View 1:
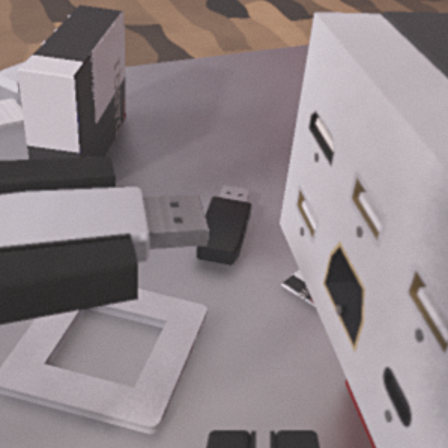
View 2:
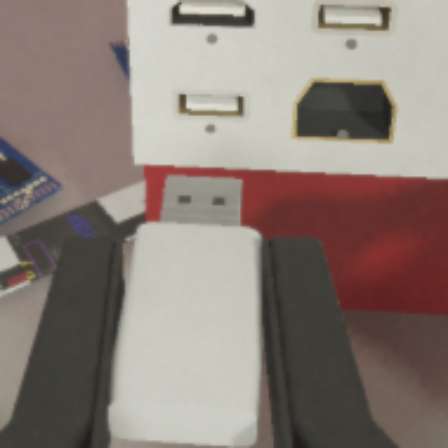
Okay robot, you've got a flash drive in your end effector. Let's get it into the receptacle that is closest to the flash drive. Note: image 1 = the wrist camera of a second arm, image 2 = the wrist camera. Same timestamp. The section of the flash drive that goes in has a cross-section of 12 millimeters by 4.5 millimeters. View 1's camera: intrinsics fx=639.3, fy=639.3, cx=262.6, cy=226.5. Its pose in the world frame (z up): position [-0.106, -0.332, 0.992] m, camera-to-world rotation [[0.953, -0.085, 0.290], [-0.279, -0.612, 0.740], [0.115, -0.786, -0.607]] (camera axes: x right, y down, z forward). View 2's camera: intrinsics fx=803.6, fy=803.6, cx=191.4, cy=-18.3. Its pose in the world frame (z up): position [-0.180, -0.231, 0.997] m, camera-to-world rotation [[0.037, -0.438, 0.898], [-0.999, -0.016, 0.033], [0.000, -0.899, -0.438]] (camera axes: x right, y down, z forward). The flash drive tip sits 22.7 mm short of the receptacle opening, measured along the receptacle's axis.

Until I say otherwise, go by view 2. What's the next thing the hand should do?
It's lined up and straight, so slide it straight in.
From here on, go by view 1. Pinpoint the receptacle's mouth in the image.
(306, 213)
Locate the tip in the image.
(203, 219)
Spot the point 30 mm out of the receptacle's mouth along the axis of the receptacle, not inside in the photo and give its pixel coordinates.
(168, 221)
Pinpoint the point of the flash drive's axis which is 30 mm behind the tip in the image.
(51, 228)
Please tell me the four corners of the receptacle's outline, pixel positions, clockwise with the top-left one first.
(300, 188), (316, 221), (313, 239), (296, 205)
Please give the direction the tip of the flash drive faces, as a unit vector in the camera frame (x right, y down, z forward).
[0.96, -0.06, 0.26]
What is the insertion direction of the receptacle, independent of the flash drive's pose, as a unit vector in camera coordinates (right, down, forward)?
[0.96, -0.06, 0.26]
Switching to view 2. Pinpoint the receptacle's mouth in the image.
(211, 105)
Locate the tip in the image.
(203, 187)
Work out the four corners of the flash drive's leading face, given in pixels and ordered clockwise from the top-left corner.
(166, 174), (241, 177), (241, 200), (166, 196)
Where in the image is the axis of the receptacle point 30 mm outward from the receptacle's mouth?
(201, 218)
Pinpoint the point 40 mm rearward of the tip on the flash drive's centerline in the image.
(182, 418)
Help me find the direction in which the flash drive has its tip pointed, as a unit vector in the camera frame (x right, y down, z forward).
[0.07, -0.44, 0.90]
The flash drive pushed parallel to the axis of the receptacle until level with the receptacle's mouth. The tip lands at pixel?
(211, 105)
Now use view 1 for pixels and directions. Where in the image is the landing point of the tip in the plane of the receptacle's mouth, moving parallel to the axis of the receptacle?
(306, 213)
